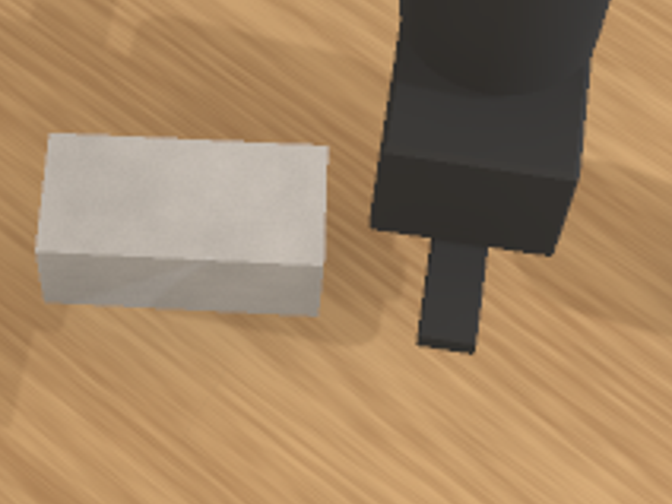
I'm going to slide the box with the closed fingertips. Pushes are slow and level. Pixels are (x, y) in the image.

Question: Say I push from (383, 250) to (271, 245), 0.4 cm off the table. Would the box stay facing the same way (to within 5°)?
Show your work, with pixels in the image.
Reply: In the image, it goes mostly left.
The center of mass is at (184, 225). Projected to the push's height, it's at (184, 243).
The push's line passes through the center of mass.
Pushing left, through the center of mass, slides it with almost no turn.
Answer: Yes
